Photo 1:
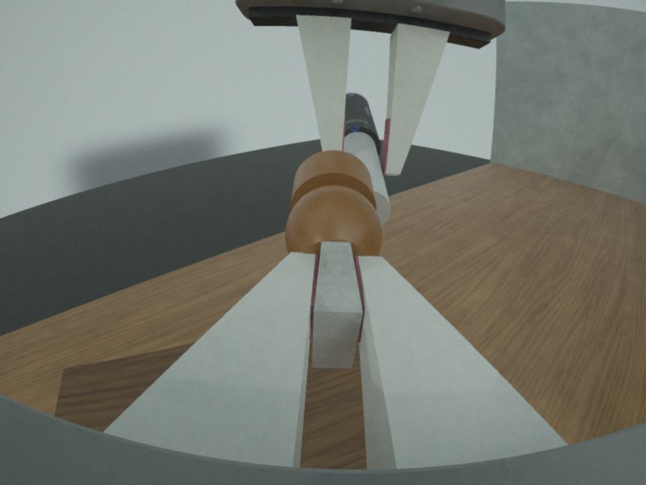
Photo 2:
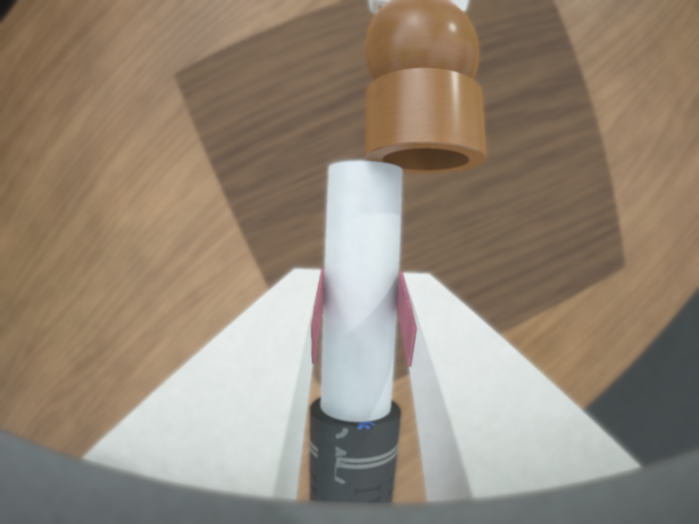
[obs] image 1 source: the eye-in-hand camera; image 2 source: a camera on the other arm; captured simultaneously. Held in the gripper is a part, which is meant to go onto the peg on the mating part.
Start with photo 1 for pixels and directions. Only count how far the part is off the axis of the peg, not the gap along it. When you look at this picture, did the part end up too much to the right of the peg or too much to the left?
left
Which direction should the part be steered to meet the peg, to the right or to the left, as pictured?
It should be steered to the right.
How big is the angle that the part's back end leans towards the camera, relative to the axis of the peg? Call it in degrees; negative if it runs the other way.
-2
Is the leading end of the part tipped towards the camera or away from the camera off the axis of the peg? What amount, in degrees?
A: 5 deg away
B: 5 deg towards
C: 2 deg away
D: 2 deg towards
D
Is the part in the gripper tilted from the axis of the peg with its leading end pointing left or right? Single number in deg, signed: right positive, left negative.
-1
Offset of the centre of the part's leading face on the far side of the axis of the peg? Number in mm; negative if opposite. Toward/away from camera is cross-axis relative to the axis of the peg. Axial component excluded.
-13.3
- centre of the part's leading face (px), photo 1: [332, 184]
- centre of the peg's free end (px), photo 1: [366, 211]
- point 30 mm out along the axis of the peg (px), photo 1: [372, 260]
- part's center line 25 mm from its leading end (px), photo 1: [333, 224]
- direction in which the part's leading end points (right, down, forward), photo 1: [0.01, -0.63, 0.77]
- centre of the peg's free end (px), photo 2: [365, 168]
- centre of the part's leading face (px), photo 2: [425, 160]
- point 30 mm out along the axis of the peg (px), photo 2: [368, 68]
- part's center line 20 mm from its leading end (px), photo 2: [423, 86]
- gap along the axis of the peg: 0.7 mm
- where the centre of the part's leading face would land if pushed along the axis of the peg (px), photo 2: [425, 163]
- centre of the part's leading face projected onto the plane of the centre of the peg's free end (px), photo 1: [332, 184]
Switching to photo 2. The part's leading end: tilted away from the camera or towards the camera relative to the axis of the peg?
towards
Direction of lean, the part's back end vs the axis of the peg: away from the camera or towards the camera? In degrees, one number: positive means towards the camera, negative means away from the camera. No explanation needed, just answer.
-2
